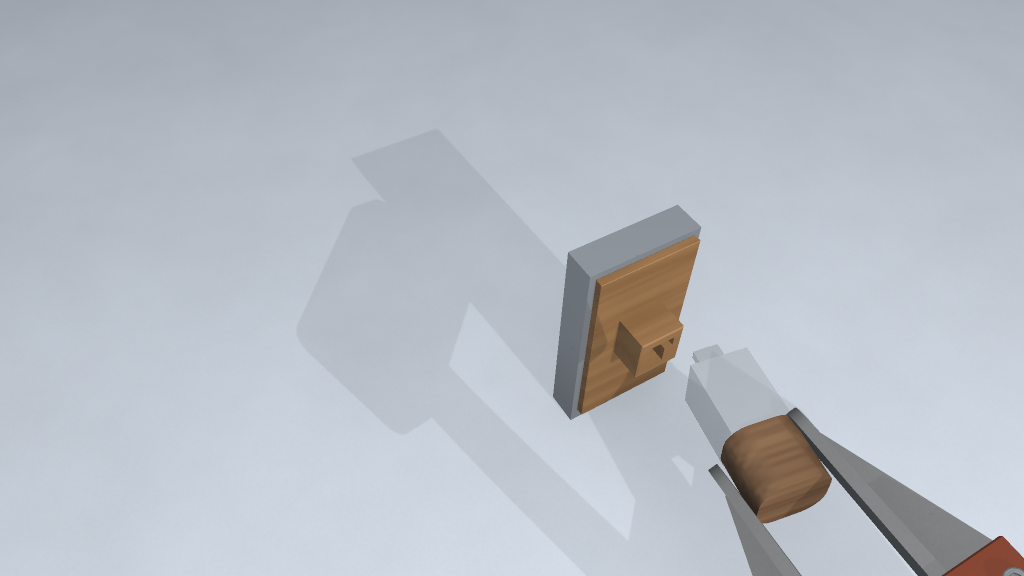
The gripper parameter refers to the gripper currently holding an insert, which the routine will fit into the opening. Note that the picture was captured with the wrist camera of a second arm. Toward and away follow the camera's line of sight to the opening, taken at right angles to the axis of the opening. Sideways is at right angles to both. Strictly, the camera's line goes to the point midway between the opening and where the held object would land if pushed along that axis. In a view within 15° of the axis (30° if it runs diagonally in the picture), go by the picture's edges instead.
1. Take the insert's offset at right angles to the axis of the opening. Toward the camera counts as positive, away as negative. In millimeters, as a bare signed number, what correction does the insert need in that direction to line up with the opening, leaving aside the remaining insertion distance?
19.7
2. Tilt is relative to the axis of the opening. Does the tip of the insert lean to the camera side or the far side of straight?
It leans to the far side, by 9°.
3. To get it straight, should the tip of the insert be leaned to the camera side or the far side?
Lean it 9° to the camera side.
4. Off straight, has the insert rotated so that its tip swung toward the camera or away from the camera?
Away from the camera
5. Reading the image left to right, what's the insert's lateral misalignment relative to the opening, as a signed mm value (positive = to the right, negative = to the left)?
+8.7 mm
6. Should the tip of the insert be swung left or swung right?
It should be swung left.
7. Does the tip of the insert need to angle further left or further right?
Further left
